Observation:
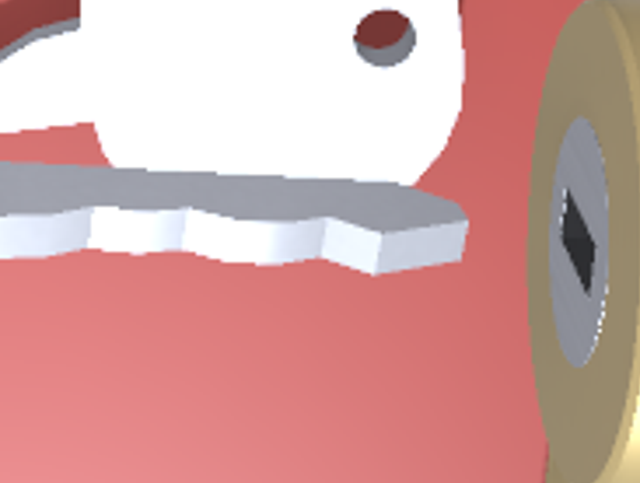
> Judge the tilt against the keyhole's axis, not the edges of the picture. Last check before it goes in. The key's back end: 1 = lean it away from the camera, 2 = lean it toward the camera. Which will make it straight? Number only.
1

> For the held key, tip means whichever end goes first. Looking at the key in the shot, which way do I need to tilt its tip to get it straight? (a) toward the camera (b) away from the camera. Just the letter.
a

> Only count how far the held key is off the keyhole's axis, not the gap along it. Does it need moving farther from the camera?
No.
